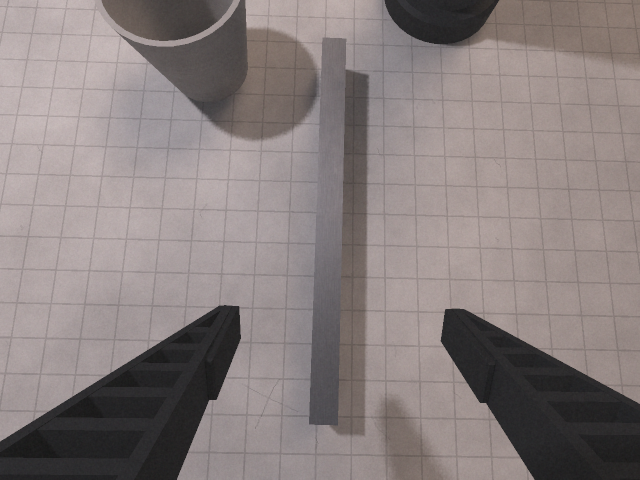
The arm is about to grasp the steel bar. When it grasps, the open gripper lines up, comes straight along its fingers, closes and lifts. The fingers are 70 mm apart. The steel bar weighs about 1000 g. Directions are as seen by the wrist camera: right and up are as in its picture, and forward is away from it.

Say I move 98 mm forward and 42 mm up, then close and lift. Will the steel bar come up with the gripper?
Yes

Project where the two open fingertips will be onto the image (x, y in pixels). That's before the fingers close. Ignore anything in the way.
(277, 218) and (384, 220)
